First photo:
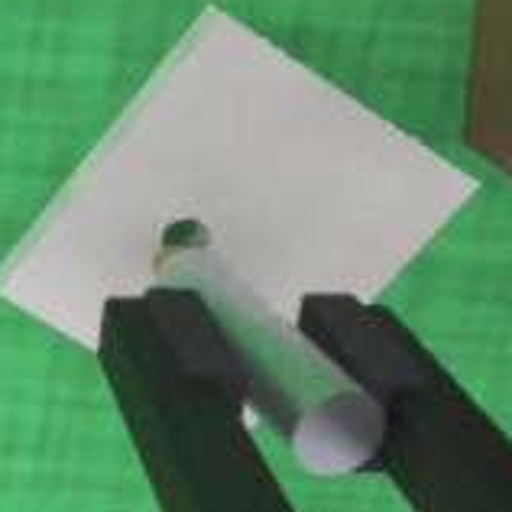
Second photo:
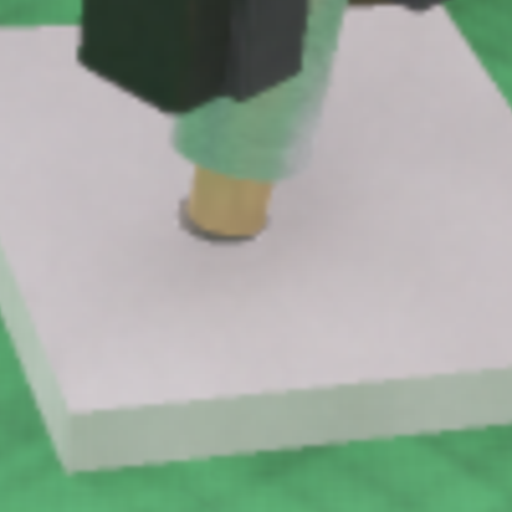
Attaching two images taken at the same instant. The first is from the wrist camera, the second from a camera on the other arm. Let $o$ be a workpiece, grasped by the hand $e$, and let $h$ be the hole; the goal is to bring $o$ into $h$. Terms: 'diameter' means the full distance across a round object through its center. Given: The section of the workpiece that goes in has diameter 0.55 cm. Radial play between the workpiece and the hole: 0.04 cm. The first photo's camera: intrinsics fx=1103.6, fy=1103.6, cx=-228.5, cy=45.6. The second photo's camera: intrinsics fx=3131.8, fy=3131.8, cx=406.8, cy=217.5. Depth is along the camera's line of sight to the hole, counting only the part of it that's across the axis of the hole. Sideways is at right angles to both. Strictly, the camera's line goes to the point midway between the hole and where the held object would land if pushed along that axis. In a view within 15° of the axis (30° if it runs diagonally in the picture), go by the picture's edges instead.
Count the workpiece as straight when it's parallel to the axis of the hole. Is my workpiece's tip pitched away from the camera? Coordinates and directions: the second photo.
No.
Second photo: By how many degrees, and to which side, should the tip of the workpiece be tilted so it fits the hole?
5° to the right
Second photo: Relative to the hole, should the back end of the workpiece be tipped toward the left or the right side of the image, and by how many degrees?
Toward the left side, 5 degrees
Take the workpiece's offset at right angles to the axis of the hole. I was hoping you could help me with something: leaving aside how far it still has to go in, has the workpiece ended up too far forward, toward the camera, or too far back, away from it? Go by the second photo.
forward
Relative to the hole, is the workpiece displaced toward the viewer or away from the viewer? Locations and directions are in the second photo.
Toward the viewer
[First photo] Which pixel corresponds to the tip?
x=169, y=263
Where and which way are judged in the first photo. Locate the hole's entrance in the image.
x=185, y=240
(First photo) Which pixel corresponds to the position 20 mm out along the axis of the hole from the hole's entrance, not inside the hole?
x=240, y=322
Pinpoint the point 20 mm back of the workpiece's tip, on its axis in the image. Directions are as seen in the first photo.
x=250, y=345
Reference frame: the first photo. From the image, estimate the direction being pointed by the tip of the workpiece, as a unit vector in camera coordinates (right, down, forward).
[-0.13, -0.29, 0.95]
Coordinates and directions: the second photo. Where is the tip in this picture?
x=225, y=218
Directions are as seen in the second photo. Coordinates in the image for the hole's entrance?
x=221, y=216
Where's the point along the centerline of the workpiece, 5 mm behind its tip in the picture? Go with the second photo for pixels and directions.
x=239, y=153
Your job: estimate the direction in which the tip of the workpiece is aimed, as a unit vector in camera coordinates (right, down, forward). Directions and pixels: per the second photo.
[-0.21, 0.89, 0.41]
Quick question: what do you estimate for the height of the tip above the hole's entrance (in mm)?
2
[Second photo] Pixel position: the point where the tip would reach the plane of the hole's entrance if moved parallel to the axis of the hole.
x=222, y=243
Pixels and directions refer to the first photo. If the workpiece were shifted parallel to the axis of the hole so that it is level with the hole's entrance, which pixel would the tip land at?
x=164, y=255
